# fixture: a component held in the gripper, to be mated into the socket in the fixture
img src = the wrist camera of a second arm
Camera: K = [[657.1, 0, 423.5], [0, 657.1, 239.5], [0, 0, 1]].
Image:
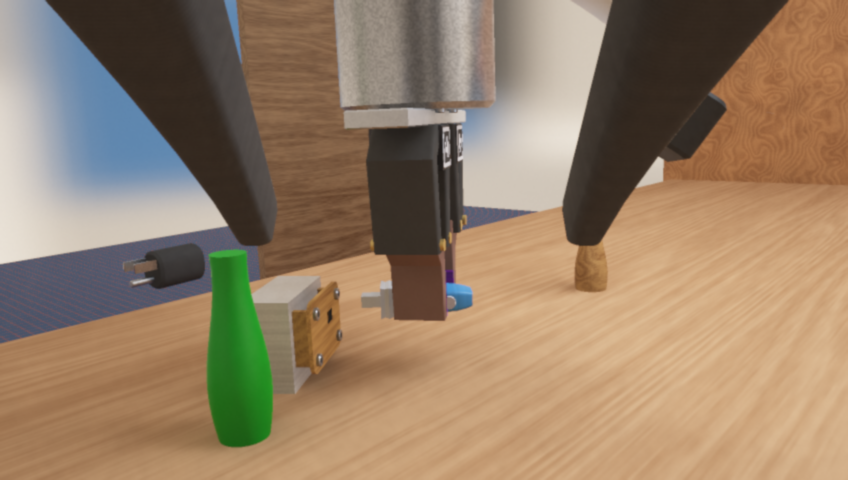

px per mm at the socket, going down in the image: 2.3
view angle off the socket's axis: 74 degrees

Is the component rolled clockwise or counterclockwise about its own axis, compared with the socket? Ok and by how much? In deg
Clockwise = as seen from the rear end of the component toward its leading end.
Can't tell exactly from this view: probably between 23 degrees clockwise and 6 degrees counterclockwise. A closer look or another angle would help.
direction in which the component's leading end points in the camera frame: [-1.00, 0.03, -0.02]
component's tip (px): x=361, y=300
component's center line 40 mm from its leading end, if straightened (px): x=453, y=300
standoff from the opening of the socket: 14.7 mm
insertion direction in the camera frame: [-0.99, 0.01, 0.14]
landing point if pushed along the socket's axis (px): x=328, y=300

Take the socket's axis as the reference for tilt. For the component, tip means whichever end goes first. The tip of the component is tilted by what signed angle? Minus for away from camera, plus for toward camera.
+9°

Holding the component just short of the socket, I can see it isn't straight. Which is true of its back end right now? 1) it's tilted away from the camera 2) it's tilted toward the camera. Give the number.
1
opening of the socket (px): x=329, y=315
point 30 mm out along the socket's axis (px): x=397, y=316

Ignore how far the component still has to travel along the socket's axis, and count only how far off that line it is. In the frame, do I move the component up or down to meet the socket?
down

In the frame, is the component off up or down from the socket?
up

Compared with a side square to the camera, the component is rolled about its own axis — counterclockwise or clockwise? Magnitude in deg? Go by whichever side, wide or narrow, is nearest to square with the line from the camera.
Can't tell exactly from this view: somewhere between 5 degrees clockwise and 24 degrees counterclockwise. A closer look or another angle would help.
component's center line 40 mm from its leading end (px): x=453, y=297

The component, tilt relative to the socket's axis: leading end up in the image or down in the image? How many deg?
down, 2 degrees

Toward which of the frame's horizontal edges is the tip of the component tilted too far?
Toward the bottom edge

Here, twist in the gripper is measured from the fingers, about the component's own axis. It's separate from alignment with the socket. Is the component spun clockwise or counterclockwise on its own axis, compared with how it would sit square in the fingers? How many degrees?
Can't tell exactly from this view: probably between 21 degrees clockwise and 8 degrees counterclockwise. I'd look again from closer, or from another side.
